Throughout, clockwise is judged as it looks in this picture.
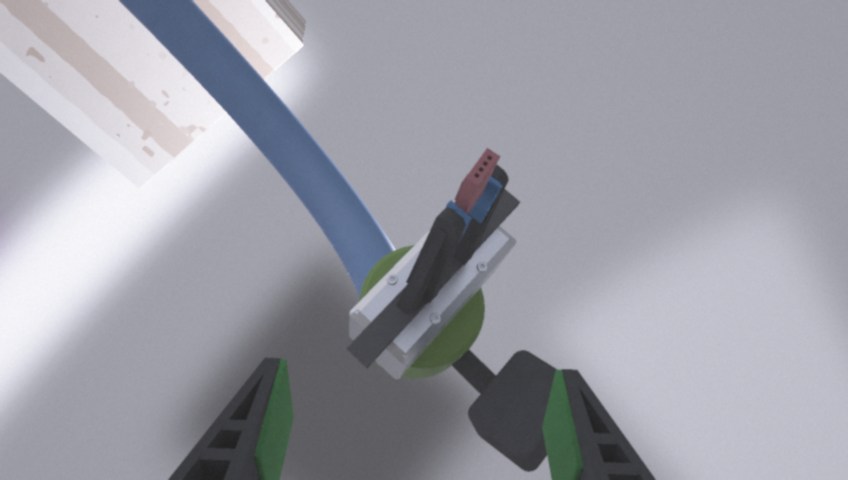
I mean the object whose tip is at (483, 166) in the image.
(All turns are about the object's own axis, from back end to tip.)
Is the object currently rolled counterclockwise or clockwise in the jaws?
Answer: counterclockwise

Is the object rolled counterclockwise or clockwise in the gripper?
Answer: counterclockwise
